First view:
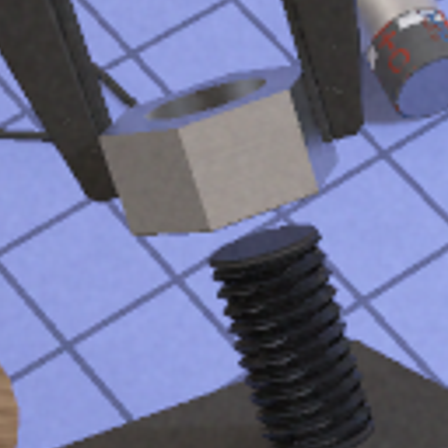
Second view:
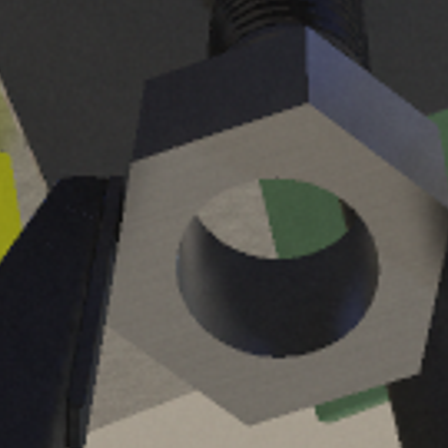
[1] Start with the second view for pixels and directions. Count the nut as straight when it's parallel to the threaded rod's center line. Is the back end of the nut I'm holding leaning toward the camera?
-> No.
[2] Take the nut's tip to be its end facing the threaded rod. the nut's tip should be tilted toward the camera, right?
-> no
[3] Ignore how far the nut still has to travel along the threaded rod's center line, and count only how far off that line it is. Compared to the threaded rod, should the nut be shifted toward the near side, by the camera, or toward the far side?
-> Toward the near side, 4.1 mm.
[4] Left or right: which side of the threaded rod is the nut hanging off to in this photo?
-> left
